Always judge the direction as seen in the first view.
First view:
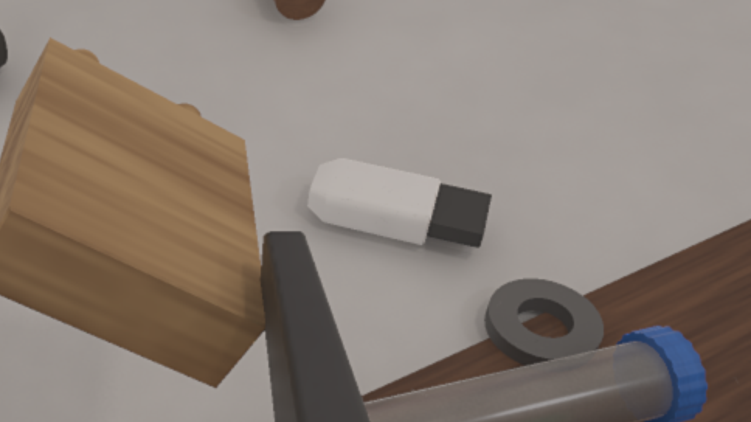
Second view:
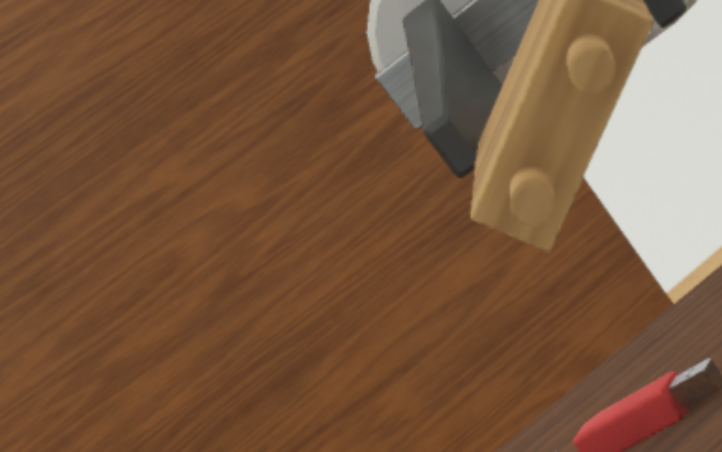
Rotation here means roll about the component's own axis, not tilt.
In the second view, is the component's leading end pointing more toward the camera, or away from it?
toward
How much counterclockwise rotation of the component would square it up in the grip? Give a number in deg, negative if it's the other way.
30
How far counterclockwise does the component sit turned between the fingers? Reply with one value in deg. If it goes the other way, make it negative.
-30
